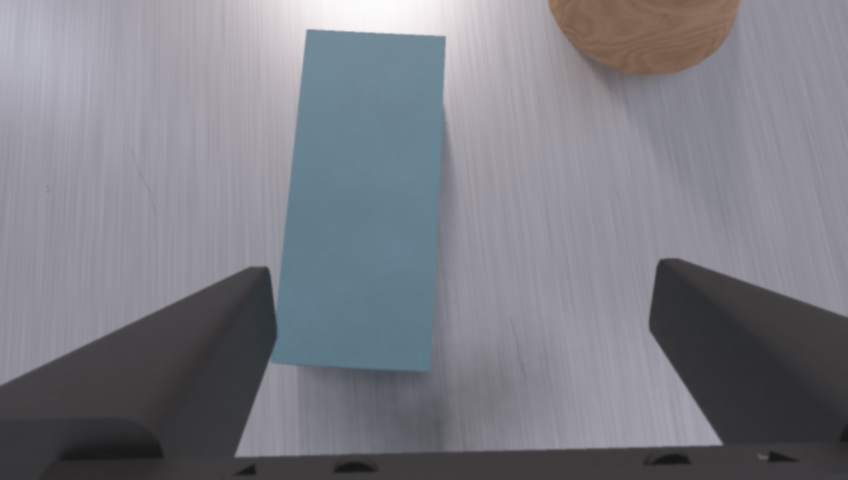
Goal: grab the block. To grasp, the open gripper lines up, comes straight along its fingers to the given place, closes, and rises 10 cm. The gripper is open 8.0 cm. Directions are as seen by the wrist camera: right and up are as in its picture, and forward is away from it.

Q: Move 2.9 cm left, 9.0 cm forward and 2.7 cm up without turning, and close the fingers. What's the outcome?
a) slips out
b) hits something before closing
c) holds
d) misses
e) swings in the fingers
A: c

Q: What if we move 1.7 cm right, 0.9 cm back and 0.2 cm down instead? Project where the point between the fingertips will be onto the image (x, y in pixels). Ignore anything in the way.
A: [554, 313]

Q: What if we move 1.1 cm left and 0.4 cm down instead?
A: [411, 317]

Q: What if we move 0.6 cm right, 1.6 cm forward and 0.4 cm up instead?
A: [484, 274]

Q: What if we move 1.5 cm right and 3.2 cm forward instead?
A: [511, 286]

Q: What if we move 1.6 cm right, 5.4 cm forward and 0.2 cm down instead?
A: [506, 288]

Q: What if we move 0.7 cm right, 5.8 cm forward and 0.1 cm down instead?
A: [474, 282]

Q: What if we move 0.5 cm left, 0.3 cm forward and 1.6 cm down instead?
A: [438, 369]

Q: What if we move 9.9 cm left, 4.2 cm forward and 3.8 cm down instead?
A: [104, 416]
